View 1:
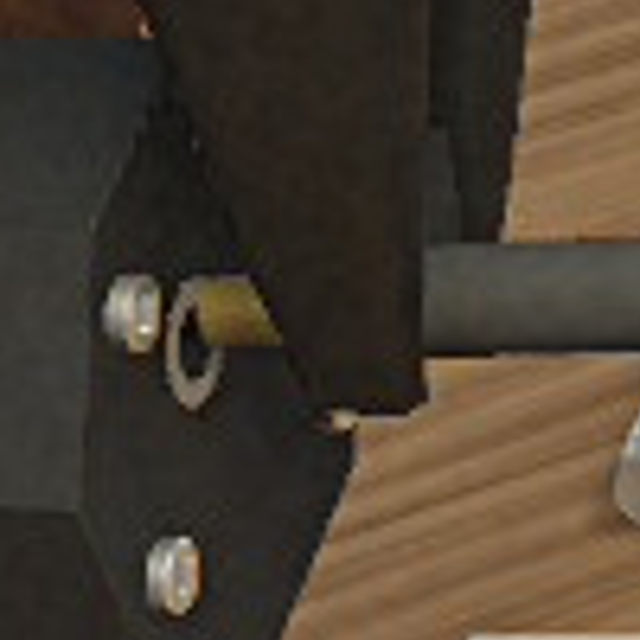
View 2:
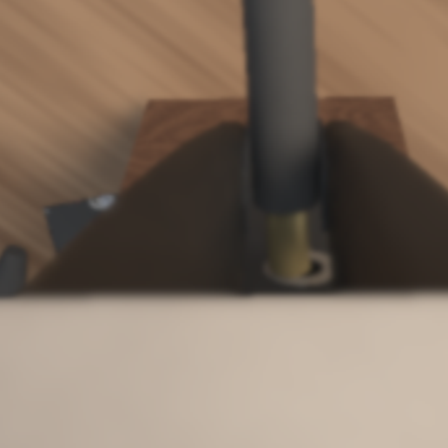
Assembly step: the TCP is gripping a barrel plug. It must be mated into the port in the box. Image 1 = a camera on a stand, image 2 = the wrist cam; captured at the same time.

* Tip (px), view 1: (204, 312)
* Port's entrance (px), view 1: (195, 342)
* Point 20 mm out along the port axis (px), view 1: (433, 354)
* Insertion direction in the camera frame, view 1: [-0.96, -0.03, 0.27]
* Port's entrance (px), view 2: (301, 267)
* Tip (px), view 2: (289, 271)
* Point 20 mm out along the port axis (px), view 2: (300, 128)
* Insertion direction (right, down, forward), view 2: [0.02, 0.93, 0.38]
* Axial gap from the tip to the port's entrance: 0.3 mm
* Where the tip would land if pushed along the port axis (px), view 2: (289, 273)
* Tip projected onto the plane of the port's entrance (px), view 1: (200, 312)

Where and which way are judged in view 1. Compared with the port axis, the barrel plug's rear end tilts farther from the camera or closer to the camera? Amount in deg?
Closer, 1°

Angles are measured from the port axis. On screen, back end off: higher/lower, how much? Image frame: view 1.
Higher, 5°

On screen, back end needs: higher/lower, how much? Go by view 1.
Lower, 5°

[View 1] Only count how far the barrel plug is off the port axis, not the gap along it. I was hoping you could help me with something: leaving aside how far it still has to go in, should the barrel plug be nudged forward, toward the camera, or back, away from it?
forward
